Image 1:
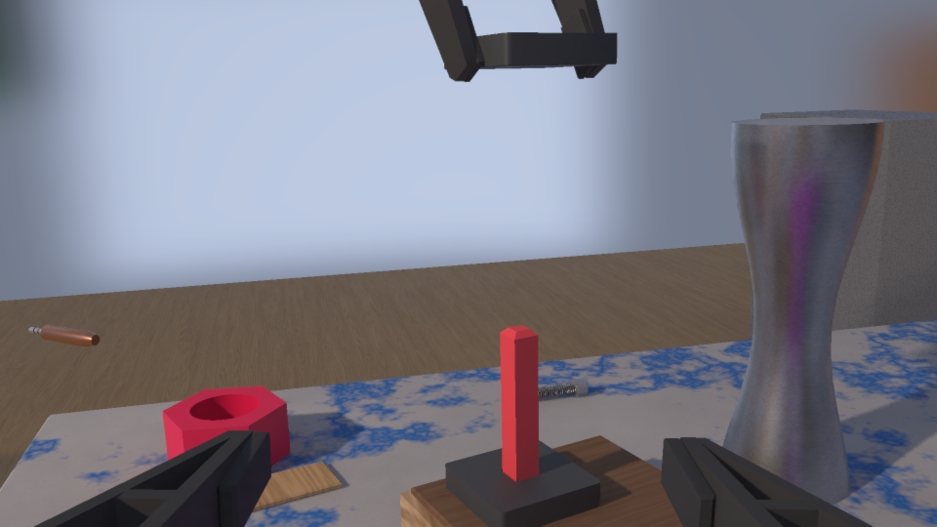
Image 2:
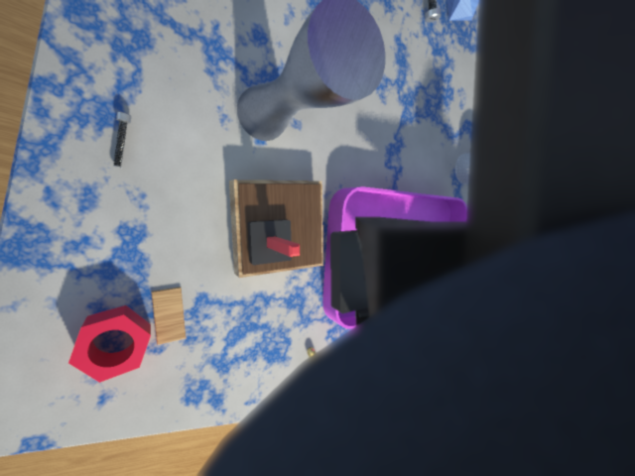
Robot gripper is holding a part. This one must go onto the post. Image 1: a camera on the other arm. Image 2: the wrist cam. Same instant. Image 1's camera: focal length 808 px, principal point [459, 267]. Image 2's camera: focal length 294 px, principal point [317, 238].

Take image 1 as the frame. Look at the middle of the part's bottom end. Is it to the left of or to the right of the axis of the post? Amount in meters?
Right, 0.0031 m

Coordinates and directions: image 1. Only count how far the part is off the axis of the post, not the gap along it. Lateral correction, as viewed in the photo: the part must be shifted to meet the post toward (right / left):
Left
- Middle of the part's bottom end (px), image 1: [528, 67]
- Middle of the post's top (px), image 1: [518, 328]
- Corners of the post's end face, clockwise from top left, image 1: [508, 327], [521, 325], [529, 328], [516, 331]
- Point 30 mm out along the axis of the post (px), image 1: [517, 218]
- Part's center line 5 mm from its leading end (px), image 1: [527, 46]
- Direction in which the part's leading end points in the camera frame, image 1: [0.03, 0.97, 0.22]
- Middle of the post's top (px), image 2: [295, 250]
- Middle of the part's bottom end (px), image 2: [361, 265]
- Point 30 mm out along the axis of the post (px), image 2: [318, 258]
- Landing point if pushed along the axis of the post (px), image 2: [295, 244]
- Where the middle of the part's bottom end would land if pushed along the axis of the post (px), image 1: [530, 325]
